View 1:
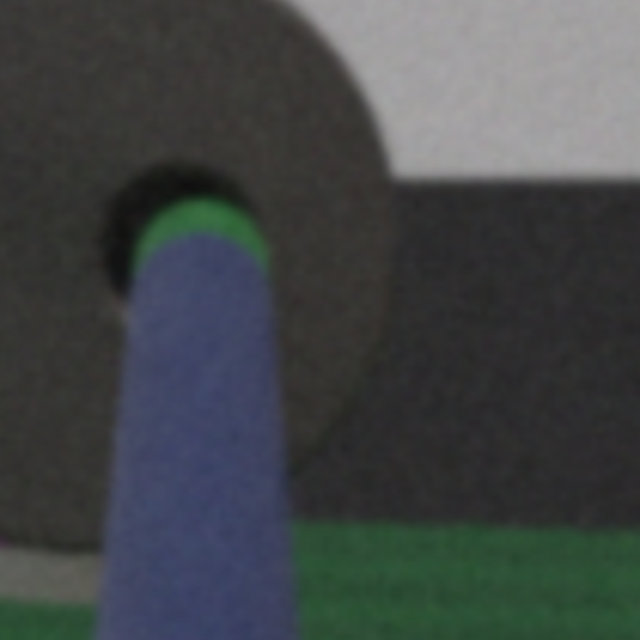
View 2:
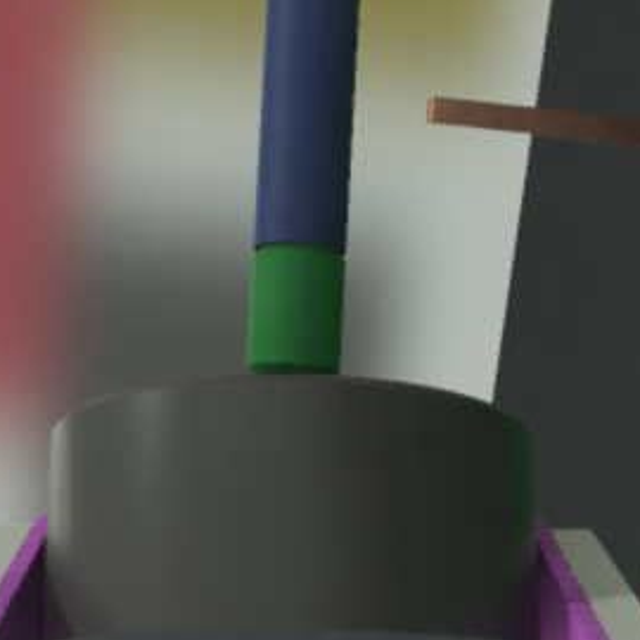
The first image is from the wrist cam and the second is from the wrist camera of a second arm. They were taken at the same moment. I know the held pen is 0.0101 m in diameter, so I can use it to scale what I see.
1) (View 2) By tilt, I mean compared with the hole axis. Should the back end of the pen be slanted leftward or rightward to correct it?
It should be slanted leftward.
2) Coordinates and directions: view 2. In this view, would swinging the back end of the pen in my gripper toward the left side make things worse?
No
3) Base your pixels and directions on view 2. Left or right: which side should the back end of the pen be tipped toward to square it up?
Left
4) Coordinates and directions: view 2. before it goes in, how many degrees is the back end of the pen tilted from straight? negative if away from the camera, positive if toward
+10°
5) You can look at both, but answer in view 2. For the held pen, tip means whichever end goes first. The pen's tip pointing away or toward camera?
away
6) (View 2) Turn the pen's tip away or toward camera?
toward
